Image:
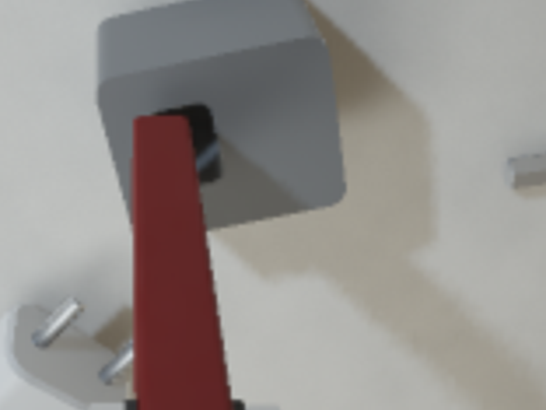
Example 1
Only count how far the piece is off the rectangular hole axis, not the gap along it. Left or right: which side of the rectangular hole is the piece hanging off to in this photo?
left

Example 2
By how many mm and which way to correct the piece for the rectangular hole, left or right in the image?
4.8 mm right

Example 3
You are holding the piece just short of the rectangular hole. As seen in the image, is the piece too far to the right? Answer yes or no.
No

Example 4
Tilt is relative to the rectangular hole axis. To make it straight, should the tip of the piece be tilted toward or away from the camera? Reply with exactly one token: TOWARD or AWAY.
TOWARD

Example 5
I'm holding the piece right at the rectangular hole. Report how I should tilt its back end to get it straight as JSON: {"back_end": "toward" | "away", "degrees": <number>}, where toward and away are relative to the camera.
{"back_end": "away", "degrees": 7}

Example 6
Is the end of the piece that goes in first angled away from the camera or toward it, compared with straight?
away

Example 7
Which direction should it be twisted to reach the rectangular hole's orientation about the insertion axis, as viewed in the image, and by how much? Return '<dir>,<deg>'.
counterclockwise,14

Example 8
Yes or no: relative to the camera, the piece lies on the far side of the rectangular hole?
No
